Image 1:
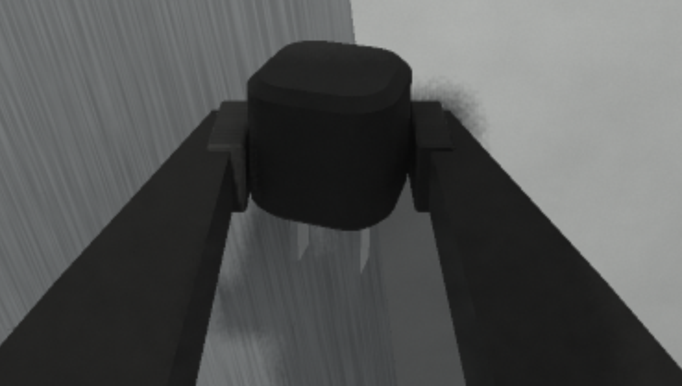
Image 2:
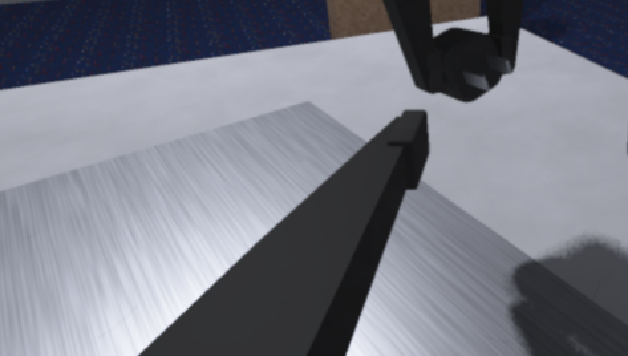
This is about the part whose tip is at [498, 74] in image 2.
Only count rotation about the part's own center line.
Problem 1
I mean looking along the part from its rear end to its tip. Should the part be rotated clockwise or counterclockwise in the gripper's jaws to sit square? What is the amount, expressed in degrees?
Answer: counterclockwise, 18°

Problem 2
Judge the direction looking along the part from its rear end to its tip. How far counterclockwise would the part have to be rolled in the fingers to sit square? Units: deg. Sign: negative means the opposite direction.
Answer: 18

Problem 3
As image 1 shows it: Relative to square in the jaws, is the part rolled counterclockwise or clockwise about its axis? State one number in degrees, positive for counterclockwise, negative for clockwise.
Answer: -18
